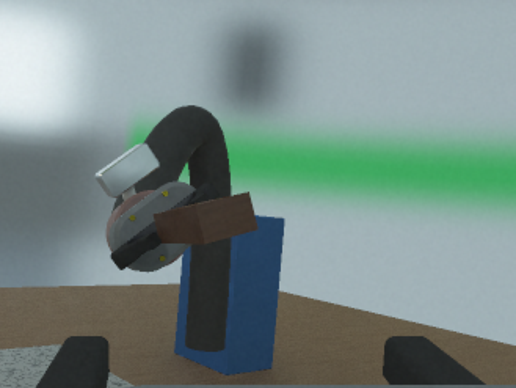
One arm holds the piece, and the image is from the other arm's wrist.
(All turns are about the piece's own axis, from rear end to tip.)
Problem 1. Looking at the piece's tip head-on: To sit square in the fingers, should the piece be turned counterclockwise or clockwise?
counterclockwise
